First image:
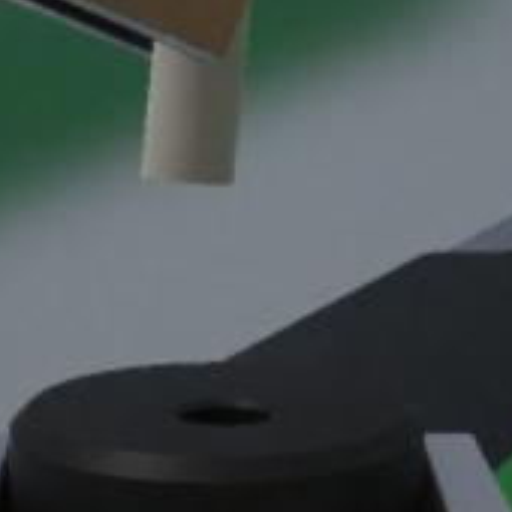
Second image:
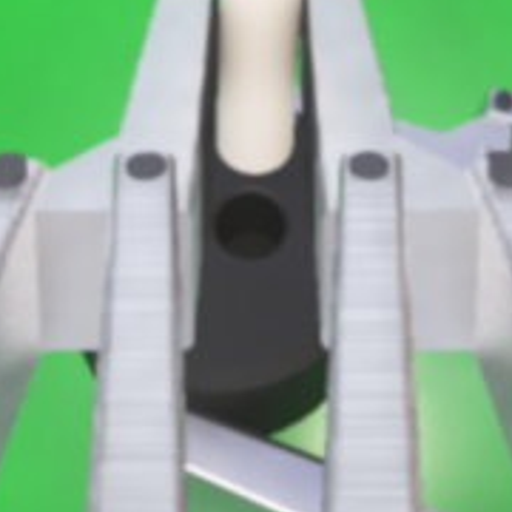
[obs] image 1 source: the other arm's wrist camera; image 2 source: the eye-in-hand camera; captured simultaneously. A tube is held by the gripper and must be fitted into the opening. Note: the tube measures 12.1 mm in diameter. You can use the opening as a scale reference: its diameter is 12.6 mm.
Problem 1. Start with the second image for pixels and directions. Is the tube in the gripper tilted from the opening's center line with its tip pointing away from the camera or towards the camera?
towards
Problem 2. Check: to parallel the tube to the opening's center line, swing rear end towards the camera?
yes
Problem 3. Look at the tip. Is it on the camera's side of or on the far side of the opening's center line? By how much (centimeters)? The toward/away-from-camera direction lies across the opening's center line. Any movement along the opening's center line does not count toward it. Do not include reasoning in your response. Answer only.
camera's side, 0.52 cm
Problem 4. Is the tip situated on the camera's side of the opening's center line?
yes
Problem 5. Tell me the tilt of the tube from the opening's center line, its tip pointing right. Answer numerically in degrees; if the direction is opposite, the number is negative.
-1
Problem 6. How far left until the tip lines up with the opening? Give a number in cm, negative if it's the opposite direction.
0.04
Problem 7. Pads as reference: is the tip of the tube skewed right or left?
left
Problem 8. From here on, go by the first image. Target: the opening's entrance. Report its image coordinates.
[225, 411]
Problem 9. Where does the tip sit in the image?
[187, 180]
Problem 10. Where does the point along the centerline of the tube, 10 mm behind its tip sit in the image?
[194, 104]
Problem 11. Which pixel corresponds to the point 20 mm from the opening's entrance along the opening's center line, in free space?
[225, 263]
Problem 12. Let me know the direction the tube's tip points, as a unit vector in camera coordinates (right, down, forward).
[-0.09, 0.99, 0.05]
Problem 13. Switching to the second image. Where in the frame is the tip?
[254, 141]
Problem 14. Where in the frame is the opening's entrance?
[250, 221]
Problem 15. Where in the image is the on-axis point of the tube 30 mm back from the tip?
[260, 3]
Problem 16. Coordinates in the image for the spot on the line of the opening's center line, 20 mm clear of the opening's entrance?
[251, 154]
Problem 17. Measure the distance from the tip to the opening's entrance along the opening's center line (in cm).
3.13 cm
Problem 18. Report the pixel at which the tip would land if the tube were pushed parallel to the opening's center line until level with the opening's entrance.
[252, 249]
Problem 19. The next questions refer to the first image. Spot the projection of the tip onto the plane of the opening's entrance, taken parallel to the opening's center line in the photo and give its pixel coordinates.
[187, 414]
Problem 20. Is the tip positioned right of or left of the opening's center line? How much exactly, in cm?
left, 0.50 cm
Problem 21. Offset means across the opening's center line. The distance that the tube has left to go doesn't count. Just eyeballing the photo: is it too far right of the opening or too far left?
It's too far left.
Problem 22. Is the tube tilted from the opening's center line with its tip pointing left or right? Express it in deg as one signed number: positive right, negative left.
-5
